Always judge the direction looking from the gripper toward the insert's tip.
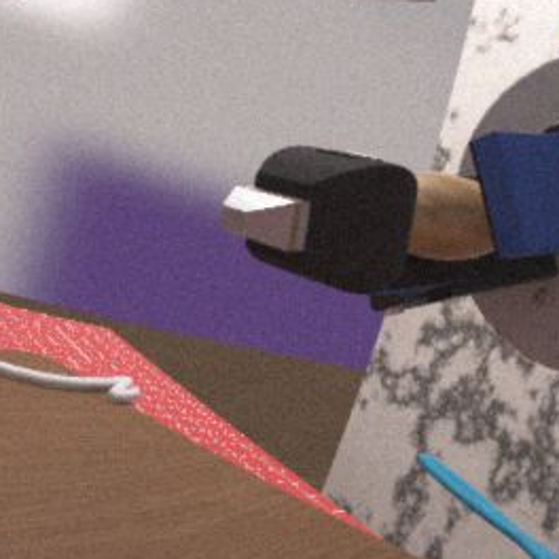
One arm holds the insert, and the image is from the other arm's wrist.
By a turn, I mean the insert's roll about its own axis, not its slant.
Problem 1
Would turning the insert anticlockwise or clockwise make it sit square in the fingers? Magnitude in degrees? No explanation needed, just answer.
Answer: clockwise, 27°
